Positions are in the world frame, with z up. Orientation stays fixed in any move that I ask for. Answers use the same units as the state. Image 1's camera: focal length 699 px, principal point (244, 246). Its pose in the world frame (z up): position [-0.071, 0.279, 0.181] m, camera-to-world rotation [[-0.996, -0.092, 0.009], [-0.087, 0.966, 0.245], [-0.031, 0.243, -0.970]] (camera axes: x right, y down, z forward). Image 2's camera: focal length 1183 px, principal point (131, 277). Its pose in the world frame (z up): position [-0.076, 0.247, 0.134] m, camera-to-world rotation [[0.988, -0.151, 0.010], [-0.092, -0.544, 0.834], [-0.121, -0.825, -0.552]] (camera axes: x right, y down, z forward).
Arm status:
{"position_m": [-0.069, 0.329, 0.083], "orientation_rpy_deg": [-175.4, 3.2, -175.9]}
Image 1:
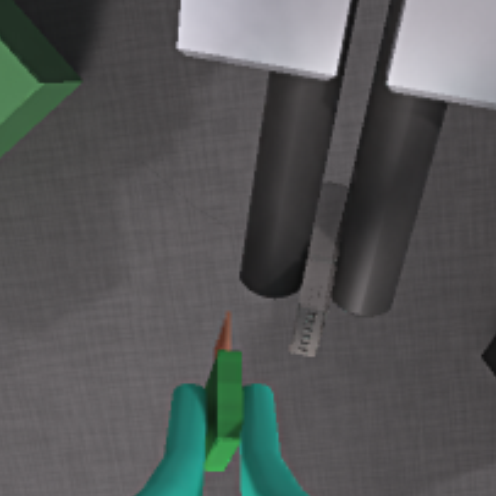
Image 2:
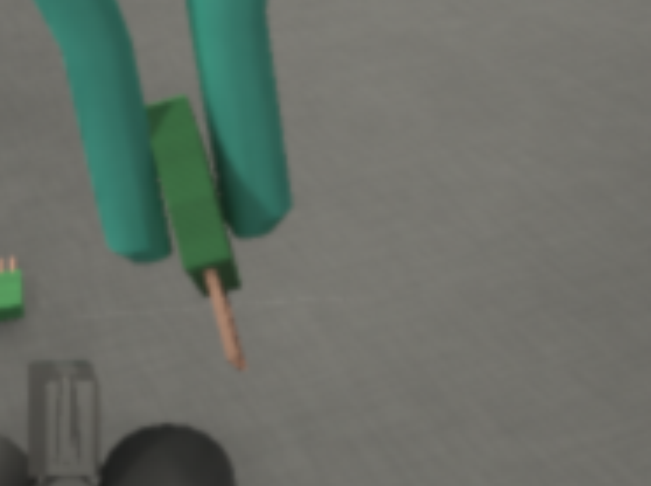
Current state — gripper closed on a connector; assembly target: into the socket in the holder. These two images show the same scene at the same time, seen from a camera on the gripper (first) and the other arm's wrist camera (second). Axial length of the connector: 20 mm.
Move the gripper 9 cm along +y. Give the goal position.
[-0.069, 0.419, 0.083]

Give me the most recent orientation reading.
[-175.4, 3.2, -175.9]
